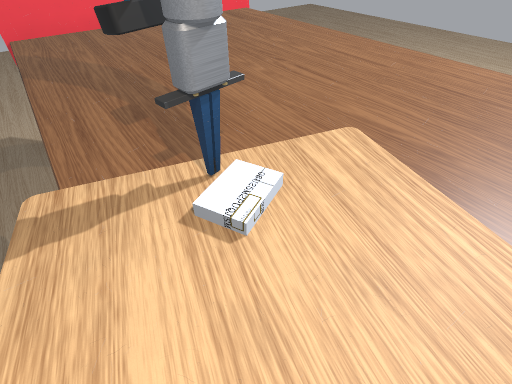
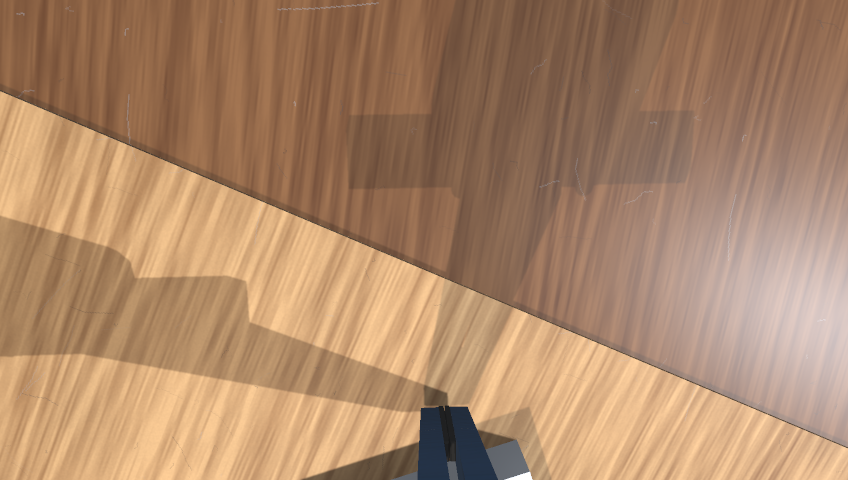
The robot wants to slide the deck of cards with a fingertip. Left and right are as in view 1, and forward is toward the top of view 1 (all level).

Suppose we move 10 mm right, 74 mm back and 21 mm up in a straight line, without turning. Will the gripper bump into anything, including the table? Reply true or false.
true
